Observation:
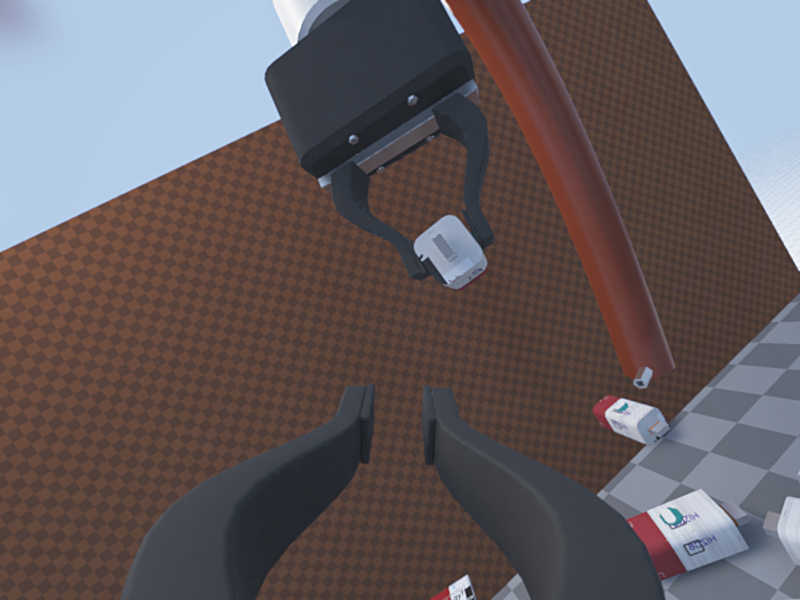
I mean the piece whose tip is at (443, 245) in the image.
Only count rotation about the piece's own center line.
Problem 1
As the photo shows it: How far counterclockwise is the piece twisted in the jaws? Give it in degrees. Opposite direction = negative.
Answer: 11
